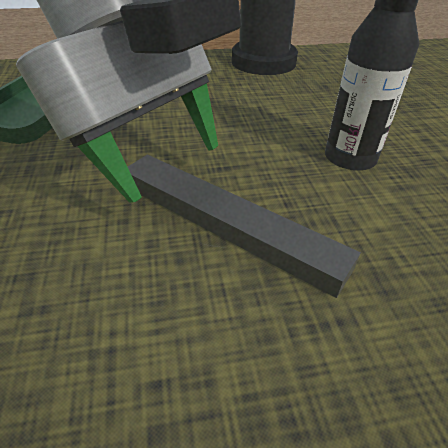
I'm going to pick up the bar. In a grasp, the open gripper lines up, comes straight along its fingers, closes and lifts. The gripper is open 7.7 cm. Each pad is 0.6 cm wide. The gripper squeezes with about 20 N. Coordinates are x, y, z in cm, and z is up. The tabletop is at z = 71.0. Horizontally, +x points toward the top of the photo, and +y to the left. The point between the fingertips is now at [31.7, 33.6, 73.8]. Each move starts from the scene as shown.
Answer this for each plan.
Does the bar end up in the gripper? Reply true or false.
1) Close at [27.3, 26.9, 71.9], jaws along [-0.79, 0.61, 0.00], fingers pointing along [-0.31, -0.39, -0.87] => true
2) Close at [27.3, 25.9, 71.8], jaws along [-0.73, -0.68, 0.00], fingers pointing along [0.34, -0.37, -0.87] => false
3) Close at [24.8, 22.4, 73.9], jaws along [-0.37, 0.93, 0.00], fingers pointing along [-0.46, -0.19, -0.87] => false
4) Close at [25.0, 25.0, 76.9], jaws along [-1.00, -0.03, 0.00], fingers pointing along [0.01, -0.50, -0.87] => false
